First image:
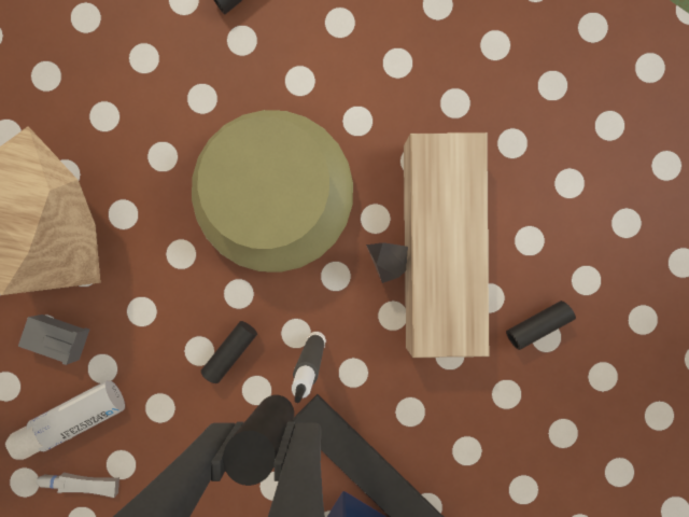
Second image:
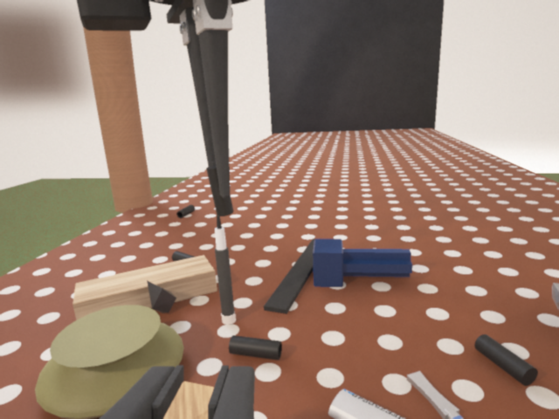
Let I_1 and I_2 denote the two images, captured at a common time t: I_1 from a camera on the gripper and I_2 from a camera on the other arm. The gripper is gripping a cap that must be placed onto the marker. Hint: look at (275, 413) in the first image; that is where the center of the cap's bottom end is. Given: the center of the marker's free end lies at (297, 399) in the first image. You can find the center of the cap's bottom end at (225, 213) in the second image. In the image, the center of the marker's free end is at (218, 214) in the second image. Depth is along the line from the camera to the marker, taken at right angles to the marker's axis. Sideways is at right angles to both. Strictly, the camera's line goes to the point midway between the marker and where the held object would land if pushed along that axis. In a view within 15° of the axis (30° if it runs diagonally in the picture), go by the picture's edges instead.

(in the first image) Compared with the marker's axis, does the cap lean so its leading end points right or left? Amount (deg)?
3 degrees right

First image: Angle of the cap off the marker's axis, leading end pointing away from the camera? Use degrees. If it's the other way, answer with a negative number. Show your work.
If it were straight, the cap would be seen about 24° from end-on
It's seen about 19° from end-on
Its tail end leans 24 - 19 = 5° closer to the camera, so its leading end points farther from the camera
Final answer: 5

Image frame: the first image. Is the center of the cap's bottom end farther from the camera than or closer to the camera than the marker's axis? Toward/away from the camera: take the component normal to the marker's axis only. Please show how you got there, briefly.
The first image: leading end at (275, 413), marker at (297, 399)
The second image: leading end at (225, 213), marker at (218, 214)
Let g be the gap along the axis, d the offset away from the first image's camera, and s the offset to the right in the first image
s ≈ -4.5 mm
In the first image it looks 5.4 mm out along the axis: 0.37 g + 0.93 d + 0.05 s = 5.4
In the second image it looks 0.5 mm out along the axis: 0.96 g - 0.04 d + 0.29 s = 0.5
Solving: g = 2.1 mm, d = 5.2 mm
Final answer: farther

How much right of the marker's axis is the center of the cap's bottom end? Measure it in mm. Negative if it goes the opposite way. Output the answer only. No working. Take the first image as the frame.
-4.5

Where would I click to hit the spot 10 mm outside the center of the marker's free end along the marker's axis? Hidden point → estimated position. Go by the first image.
(293, 413)

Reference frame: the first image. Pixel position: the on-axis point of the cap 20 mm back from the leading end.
(260, 439)

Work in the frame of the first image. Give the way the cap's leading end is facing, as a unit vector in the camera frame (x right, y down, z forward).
[0.00, 0.10, 0.99]

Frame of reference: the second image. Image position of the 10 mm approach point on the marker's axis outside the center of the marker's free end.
(216, 199)

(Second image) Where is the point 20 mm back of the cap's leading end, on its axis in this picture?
(218, 183)

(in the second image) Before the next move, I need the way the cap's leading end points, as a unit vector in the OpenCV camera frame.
[0.15, 0.93, 0.34]

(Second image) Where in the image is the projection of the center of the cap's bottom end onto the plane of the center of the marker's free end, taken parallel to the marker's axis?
(225, 216)

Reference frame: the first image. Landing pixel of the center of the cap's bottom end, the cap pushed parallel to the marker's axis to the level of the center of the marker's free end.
(277, 411)

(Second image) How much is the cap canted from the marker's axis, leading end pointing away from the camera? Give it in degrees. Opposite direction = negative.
2

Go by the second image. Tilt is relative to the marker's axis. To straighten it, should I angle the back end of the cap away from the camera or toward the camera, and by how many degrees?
Away from the camera, 2 degrees
